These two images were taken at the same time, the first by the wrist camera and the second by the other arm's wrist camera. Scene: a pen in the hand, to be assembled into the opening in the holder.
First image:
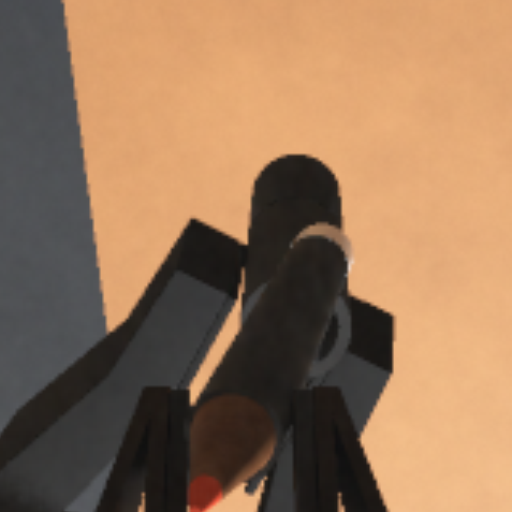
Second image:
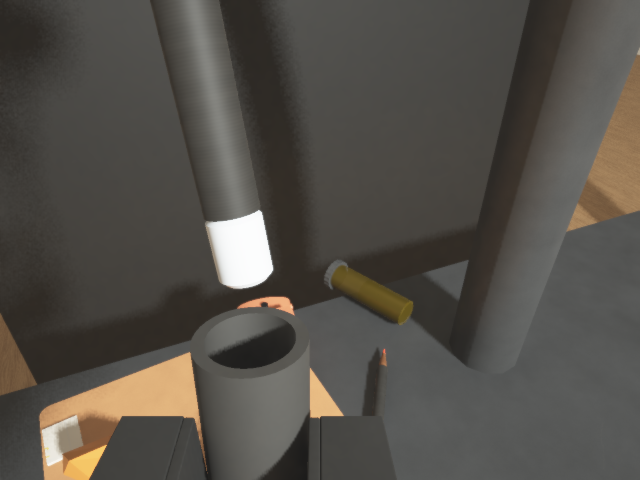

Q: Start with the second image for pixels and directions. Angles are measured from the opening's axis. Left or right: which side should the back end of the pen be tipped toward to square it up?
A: Right

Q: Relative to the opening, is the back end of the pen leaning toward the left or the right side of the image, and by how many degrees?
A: Toward the left side, 8 degrees

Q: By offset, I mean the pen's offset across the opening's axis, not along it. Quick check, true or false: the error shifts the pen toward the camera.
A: False

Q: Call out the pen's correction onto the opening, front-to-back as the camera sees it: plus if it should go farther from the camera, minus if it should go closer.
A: -13.6 mm

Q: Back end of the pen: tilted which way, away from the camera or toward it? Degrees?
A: Away from the camera, 6°

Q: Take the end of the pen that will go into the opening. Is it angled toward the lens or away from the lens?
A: Toward the lens

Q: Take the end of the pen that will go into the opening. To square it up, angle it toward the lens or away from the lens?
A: Away from the lens
